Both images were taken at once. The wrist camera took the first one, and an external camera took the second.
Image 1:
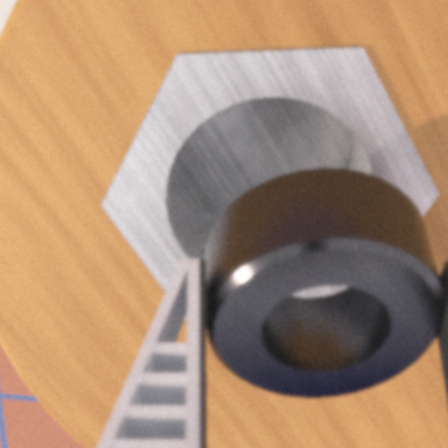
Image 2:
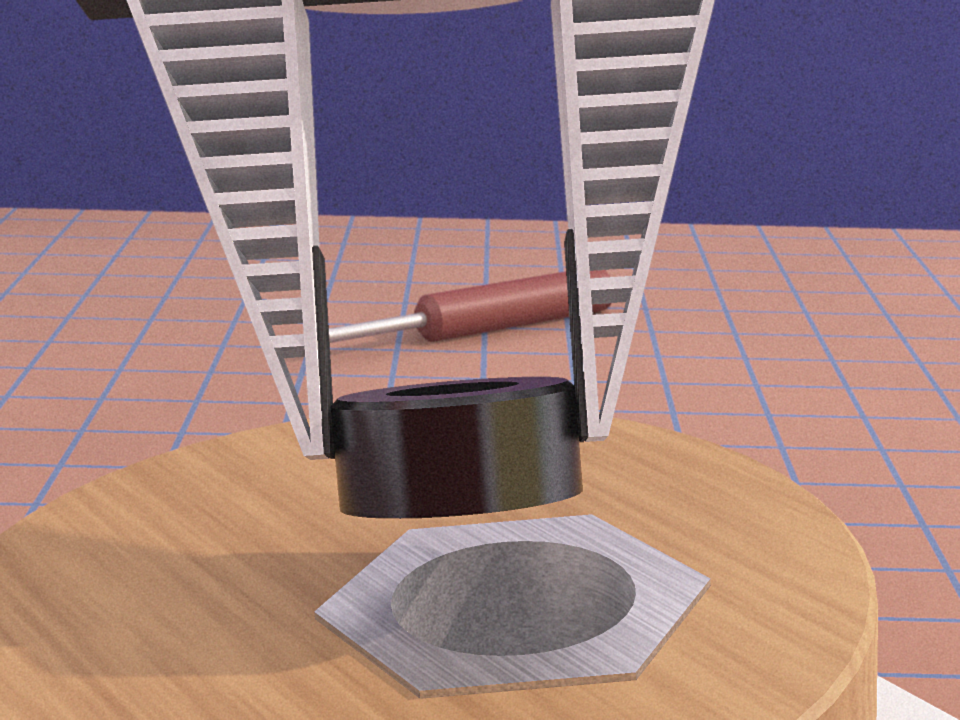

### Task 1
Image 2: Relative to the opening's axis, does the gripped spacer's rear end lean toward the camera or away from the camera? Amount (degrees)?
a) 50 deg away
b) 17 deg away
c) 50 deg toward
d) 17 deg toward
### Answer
b
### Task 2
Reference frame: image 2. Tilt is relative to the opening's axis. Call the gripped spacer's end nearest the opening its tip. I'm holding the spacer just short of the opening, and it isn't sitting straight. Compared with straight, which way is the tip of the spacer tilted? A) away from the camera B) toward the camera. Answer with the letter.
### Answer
B
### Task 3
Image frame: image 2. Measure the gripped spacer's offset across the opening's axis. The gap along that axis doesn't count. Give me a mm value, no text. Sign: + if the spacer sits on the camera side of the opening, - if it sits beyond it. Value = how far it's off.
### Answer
-3.1
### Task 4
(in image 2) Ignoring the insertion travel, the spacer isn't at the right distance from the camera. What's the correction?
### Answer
Bring it closer to the camera.
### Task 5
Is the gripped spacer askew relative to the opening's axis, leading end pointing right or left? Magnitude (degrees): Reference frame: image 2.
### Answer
Right, 1 deg
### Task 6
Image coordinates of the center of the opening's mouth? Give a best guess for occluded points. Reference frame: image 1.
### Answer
(269, 199)
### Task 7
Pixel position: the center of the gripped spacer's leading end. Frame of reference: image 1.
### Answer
(315, 255)
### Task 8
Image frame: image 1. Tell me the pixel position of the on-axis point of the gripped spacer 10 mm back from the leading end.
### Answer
(322, 306)
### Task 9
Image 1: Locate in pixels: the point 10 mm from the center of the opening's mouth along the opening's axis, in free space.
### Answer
(273, 227)
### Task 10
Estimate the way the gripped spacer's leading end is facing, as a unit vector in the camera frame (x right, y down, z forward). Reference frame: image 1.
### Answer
[-0.02, -0.76, 0.65]
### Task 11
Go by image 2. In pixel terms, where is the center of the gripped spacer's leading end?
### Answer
(461, 498)
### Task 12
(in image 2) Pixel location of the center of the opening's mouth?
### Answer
(513, 595)
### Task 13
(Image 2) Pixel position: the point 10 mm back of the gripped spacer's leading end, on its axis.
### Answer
(455, 423)
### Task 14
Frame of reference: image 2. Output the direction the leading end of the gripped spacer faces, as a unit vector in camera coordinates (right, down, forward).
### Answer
[0.08, 0.99, 0.06]
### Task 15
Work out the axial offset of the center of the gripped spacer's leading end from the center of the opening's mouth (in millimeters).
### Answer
13.0 mm
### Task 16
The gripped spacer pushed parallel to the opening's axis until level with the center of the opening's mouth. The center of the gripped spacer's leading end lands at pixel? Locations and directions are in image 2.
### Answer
(467, 587)
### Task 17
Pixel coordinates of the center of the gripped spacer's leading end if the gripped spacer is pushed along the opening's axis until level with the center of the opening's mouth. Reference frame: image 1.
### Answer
(306, 218)
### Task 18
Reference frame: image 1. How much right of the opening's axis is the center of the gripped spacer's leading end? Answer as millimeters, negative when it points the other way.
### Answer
5.1
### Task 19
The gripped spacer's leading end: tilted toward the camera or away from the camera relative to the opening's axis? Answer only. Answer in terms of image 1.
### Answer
Toward
